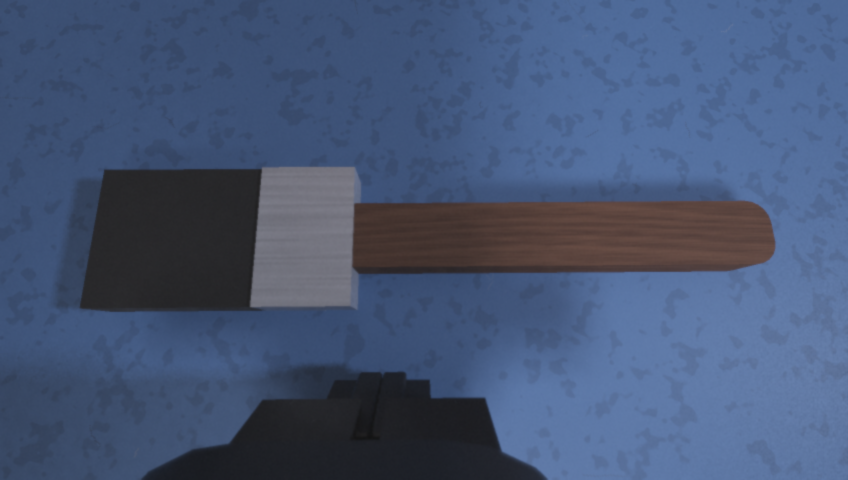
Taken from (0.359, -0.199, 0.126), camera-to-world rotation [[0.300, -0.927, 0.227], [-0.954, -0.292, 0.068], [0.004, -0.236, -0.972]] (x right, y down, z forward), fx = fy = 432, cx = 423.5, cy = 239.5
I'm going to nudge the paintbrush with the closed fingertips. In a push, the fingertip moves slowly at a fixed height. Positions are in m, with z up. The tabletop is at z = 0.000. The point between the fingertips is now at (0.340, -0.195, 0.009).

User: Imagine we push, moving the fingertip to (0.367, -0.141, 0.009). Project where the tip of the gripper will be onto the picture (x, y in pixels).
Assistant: (233, 252)

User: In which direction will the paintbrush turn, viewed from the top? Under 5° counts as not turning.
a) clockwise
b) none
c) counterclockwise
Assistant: a
